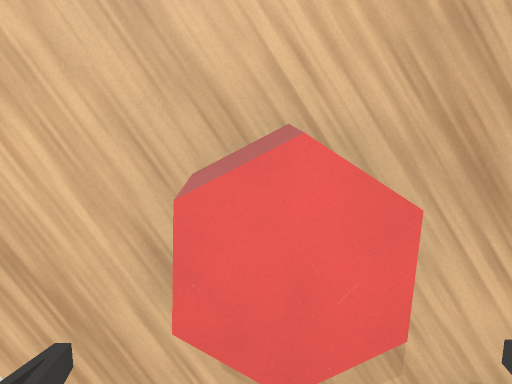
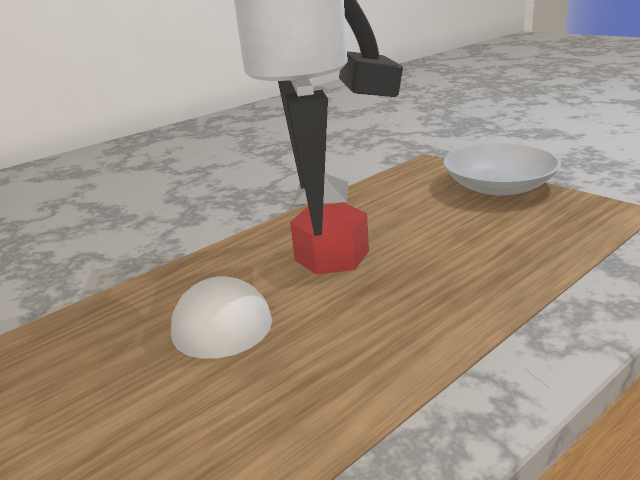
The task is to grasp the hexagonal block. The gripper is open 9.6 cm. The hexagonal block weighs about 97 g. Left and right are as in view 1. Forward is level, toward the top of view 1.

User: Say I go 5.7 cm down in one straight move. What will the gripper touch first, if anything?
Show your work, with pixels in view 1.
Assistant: Path of the gripper's tip: (290, 353) to (274, 262)
Height above the table: 4.7 cm to -1.0 cm
After 4.8 cm, a finger hits the table at (430, 263).
Answer: The table
